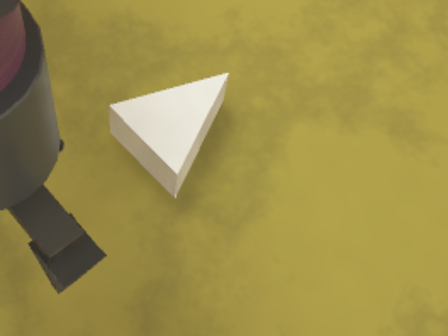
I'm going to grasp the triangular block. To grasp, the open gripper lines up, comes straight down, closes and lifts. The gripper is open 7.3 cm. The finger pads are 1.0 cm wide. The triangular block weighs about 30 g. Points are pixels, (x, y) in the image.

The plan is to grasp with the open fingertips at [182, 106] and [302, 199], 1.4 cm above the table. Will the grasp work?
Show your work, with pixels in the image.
Way in: a finger hits the triangular block at [189, 88].
Answer: No
